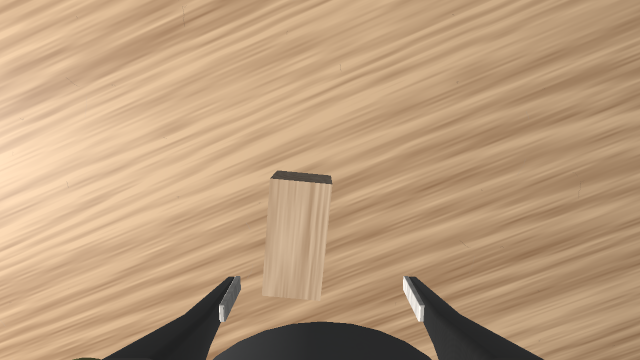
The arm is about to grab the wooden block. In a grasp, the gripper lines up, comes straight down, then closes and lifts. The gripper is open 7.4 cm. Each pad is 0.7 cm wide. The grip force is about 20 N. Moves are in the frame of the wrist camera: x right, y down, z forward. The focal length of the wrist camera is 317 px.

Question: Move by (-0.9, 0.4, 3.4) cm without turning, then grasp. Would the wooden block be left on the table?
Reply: No.

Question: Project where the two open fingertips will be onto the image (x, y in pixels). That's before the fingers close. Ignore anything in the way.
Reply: (239, 269) and (370, 269)

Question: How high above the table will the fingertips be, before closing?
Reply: 0.8 cm

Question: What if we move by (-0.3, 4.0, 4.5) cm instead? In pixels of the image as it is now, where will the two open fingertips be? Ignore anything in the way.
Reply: (253, 324) and (377, 324)
